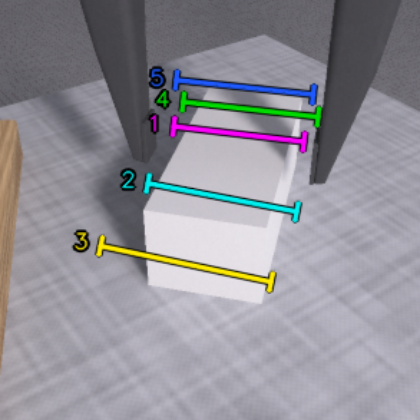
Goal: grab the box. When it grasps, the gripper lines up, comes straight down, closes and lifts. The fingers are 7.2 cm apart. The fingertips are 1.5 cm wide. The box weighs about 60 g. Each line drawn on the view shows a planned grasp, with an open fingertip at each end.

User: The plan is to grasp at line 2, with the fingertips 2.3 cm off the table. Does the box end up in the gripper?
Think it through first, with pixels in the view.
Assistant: Open fingertips: [147, 183] and [296, 211]
Way in: clear.
The fingers overlap it by 1.8 cm from their tips.
Width at the pads: 5.0 cm
Once gripped, the pads press on it head-on.
Weight: about 60 g
Center of mass: [232, 182], 1.7 cm horizontally from the middle of where it's gripped
The pads can hold that.
Answer: Yes.
